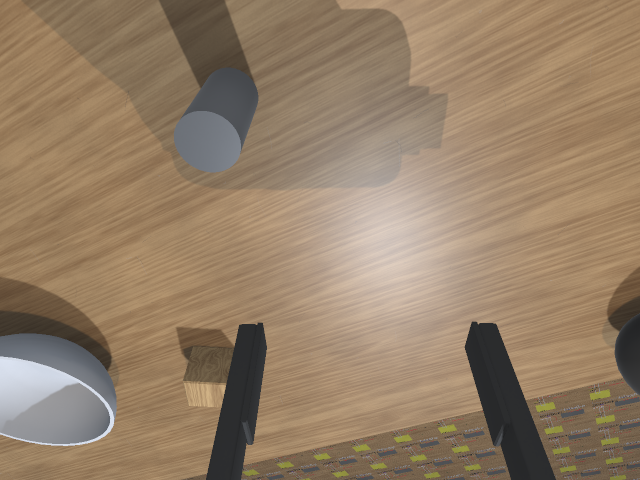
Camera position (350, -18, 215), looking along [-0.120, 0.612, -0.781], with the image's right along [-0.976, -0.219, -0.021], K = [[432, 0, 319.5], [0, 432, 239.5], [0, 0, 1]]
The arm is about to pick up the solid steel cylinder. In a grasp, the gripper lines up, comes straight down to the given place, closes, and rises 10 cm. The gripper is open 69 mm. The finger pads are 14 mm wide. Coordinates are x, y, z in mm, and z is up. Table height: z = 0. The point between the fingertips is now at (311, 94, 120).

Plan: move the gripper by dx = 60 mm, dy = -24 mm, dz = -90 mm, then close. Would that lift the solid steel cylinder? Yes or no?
Yes
